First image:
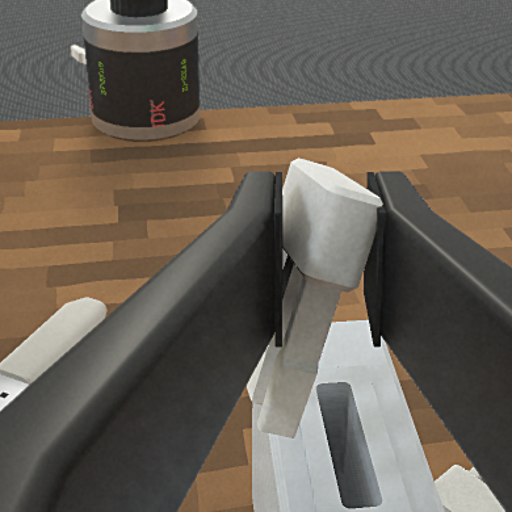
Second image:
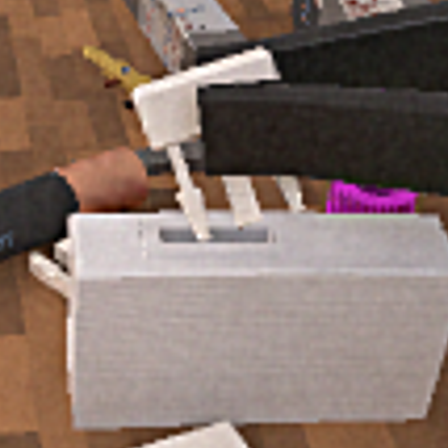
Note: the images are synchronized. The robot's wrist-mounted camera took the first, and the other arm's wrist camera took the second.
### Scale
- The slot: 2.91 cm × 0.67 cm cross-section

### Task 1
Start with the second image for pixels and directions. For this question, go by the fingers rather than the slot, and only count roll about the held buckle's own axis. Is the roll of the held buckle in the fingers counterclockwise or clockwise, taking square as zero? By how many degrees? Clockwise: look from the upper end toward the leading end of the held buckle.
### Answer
counterclockwise, 11°

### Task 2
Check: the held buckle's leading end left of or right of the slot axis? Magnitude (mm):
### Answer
right, 7.2 mm

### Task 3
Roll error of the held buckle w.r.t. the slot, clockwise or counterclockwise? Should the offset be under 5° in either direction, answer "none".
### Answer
none

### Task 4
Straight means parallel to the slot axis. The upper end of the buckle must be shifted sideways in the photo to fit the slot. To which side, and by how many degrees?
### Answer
Right, 24°

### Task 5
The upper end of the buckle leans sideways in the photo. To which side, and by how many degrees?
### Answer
Left, 24°

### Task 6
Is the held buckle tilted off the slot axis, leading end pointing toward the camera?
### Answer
yes

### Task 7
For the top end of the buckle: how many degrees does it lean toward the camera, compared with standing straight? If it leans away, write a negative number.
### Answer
-14°

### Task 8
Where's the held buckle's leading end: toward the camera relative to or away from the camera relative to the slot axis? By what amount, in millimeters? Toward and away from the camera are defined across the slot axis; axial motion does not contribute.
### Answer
toward, 13.6 mm

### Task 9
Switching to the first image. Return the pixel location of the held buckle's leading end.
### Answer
(264, 400)

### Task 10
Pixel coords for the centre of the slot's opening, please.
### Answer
(346, 440)

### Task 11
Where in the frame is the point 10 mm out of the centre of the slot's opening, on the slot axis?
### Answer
(350, 397)

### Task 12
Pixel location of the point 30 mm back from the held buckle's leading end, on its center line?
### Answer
(320, 223)

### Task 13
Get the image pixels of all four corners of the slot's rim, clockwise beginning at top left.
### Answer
(314, 384), (349, 381), (384, 505), (343, 509)

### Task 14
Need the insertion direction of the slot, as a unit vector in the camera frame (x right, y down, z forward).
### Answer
[-0.02, 0.86, 0.50]

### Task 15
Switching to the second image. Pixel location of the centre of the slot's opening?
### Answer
(217, 235)

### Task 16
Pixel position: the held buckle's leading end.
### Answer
(249, 221)

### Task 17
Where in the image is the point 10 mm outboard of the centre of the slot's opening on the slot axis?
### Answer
(221, 201)

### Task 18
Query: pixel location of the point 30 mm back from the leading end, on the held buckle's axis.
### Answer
(210, 101)

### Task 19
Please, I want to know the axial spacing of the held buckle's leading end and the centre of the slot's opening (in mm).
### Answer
14.3 mm

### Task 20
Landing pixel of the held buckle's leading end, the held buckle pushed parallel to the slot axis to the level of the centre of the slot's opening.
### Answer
(242, 270)

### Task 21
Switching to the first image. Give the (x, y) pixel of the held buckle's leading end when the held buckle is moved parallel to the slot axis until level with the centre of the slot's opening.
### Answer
(263, 463)
